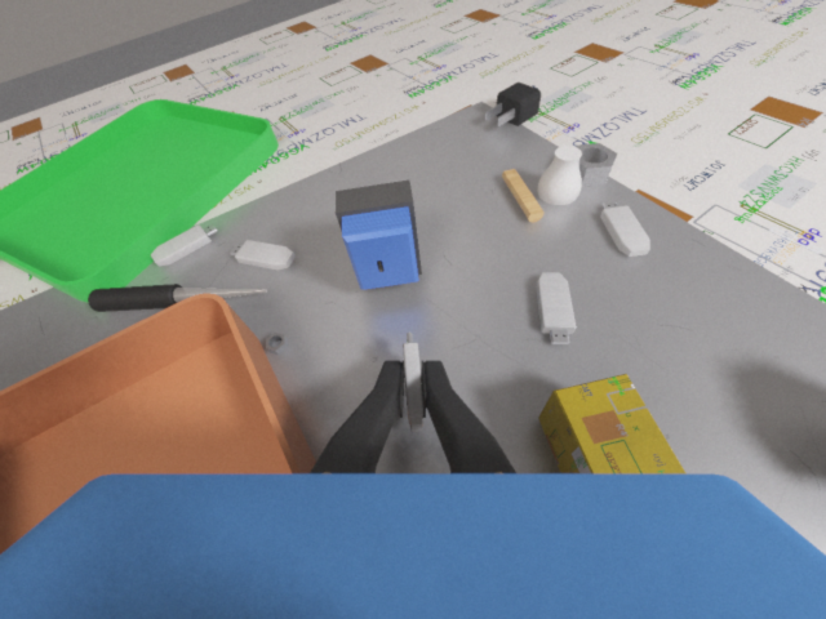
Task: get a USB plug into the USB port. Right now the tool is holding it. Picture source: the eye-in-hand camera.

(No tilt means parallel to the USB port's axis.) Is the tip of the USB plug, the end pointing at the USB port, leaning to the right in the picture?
Yes
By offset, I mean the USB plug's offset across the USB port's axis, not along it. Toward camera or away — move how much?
11 mm toward the camera.
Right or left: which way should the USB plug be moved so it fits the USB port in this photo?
left
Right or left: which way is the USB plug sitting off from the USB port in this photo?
right
